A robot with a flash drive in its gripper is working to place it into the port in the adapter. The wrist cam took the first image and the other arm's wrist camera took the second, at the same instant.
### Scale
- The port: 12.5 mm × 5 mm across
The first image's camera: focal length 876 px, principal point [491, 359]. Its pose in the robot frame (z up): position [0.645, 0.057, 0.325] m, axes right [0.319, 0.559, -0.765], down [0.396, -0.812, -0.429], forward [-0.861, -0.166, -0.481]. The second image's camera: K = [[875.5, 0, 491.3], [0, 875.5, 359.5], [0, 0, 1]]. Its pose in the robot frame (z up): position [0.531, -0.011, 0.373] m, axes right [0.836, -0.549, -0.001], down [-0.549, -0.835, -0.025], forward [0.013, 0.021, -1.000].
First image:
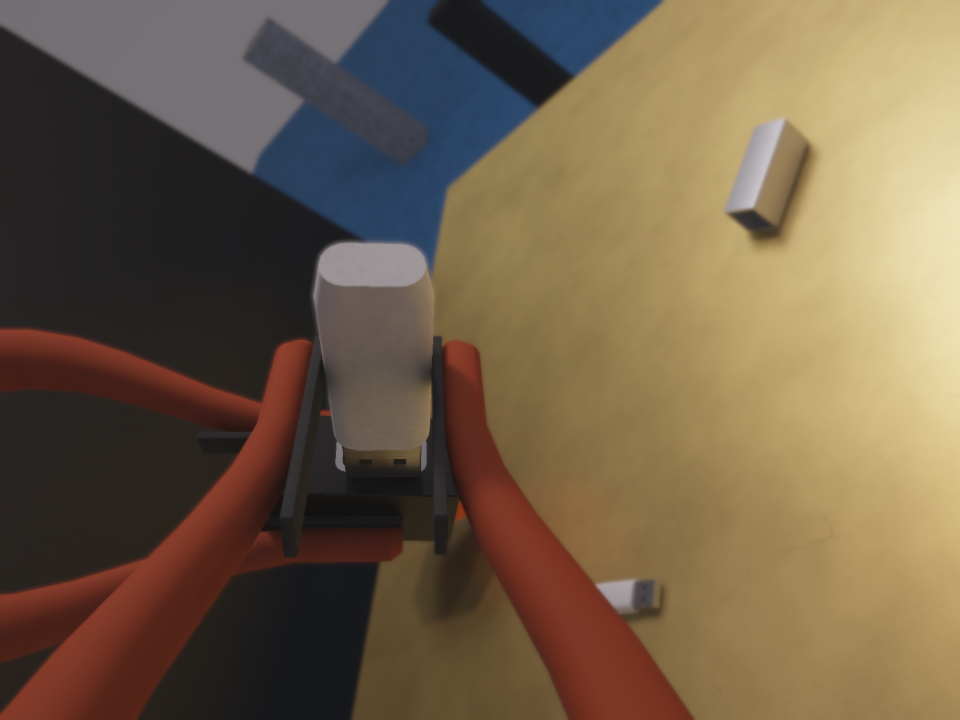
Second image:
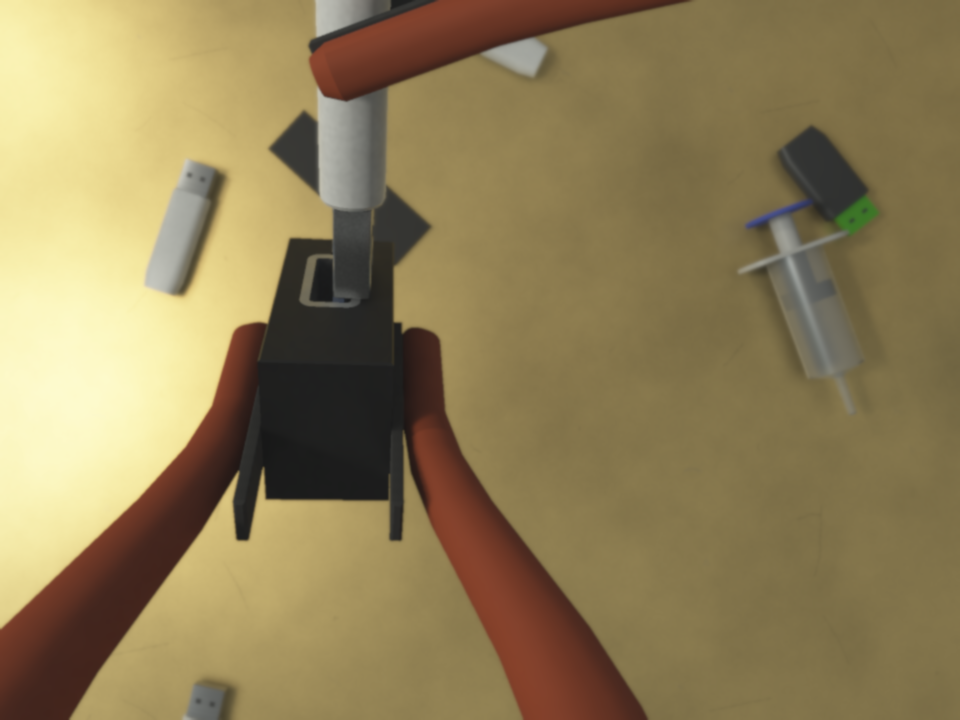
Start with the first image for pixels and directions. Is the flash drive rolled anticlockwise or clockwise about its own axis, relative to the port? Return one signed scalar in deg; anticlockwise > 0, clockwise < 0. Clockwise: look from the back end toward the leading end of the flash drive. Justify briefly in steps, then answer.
Across its leading end, its midline runs from [346, 465] to [420, 465]
Matched to the port, that would run from [346, 465] to [420, 465]
So it's rolled about 0°
Answer: 0
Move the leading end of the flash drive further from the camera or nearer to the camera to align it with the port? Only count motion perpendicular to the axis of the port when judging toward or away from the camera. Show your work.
The first image: leading end at [383, 465], port at [381, 452]
The second image: leading end at [353, 275], port at [332, 279]
Let g be the gap along the axis, d the offset away from the first image's camera, and s the offset to the right in the first image
s ≈ 0.5 mm
In the first image it looks -2.1 mm out along the axis: 0.46 g + 0.89 d = -2.1
In the second image it looks 0.5 mm out along the axis: 0.9 g + 0.04 d + 0.44 s = 0.5
Solving: g = 0.4 mm, d = -2.6 mm
Answer: Further
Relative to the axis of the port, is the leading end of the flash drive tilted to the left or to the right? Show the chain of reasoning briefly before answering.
Leading end at [383, 465]
50 mm back along its center line: [372, 269]
If it were straight, that would be at [394, 272]
The difference has a component of 21.6 px to the left
At about 8.72 px/mm, that's 21.6 / 8.72 = 2.5 mm
Its back end leans asin(2.5 / 50) = 3° that way, so its leading end points to the right
Answer: Right
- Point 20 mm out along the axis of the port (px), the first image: [384, 389]
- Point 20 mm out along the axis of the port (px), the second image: [332, 123]
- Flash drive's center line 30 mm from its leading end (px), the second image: [354, 32]
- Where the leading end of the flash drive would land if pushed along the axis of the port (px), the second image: [353, 279]
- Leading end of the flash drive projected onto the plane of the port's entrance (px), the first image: [383, 466]
